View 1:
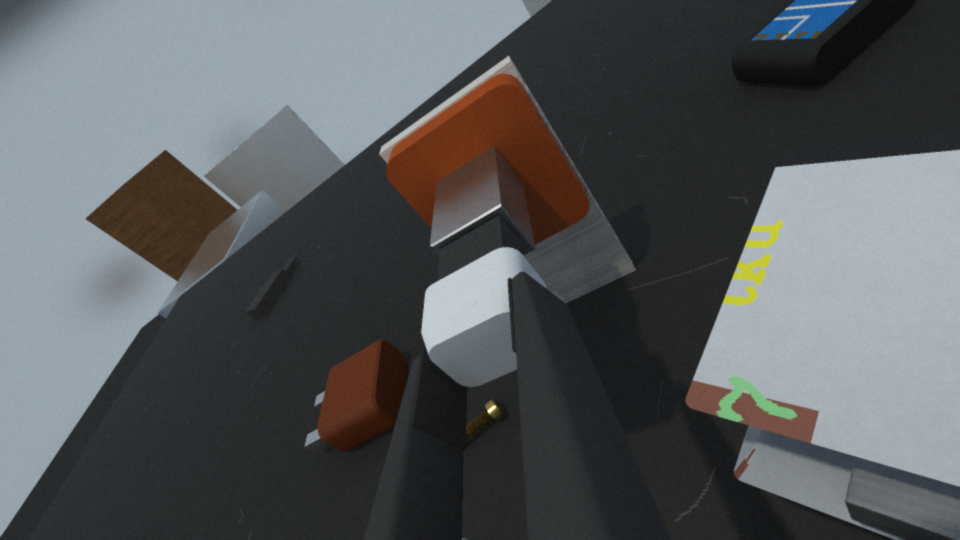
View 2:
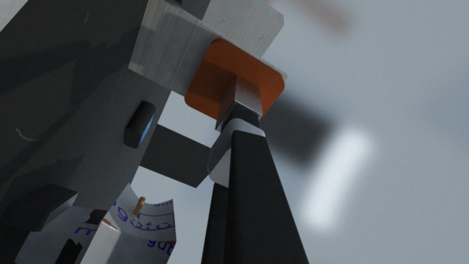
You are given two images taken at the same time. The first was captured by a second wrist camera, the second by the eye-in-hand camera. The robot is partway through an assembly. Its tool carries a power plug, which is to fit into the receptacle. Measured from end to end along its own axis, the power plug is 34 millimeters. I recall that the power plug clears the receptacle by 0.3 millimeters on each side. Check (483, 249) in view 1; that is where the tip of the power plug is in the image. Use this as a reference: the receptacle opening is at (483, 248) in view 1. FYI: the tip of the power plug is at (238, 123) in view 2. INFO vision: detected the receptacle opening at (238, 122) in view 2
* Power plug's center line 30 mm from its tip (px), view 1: (488, 338)
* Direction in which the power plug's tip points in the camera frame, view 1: [-0.02, -0.64, 0.77]
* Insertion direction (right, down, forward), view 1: [-0.02, -0.63, 0.77]
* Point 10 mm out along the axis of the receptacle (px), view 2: (237, 134)
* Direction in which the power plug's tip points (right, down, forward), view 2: [0.05, -0.58, 0.81]
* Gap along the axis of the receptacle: 0.8 mm
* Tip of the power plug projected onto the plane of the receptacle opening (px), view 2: (238, 123)
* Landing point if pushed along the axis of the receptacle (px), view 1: (483, 247)
